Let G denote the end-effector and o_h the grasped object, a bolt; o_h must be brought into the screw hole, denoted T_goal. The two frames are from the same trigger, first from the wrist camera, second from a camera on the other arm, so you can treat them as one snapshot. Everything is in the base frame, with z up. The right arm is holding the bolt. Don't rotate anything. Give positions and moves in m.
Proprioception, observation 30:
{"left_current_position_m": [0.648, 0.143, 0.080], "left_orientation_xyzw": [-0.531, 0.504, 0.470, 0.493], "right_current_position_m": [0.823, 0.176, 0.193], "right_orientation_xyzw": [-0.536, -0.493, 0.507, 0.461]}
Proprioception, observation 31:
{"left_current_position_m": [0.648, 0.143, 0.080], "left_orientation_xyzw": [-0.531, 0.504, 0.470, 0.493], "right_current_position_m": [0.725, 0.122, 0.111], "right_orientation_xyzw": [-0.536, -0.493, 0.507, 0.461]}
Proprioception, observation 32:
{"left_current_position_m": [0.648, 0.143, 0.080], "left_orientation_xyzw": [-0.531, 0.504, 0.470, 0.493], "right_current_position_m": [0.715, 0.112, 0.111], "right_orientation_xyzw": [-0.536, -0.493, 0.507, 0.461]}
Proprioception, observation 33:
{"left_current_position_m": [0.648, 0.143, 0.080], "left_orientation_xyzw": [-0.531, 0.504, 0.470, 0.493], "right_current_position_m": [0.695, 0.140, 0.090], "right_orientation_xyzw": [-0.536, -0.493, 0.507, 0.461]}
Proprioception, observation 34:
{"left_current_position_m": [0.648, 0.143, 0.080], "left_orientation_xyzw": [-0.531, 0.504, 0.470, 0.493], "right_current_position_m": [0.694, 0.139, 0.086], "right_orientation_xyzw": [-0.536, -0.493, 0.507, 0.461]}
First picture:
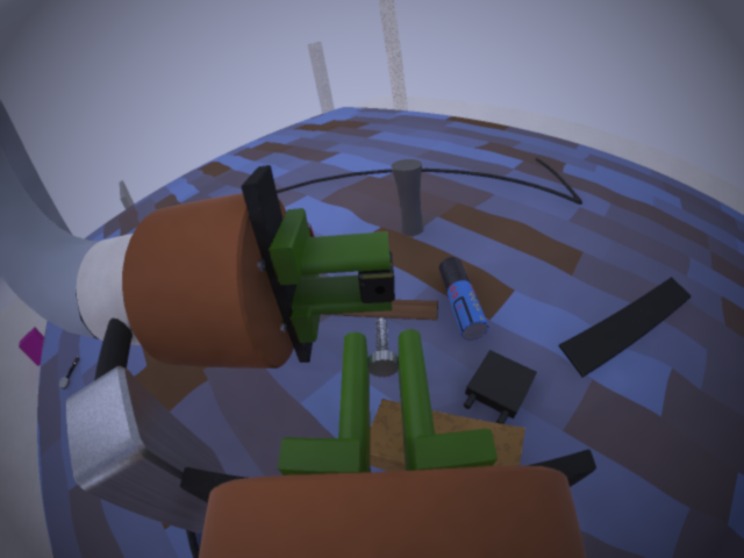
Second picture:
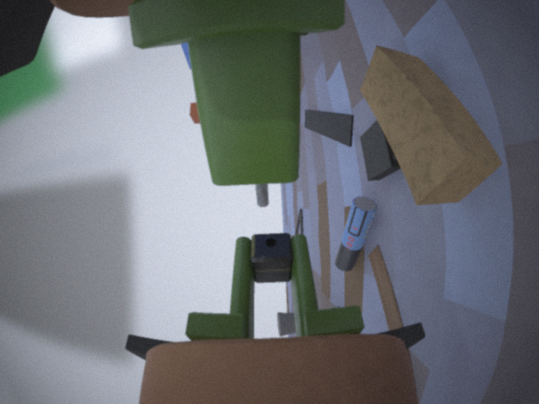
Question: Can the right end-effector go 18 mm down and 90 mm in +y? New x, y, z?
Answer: [0.694, 0.229, 0.068]
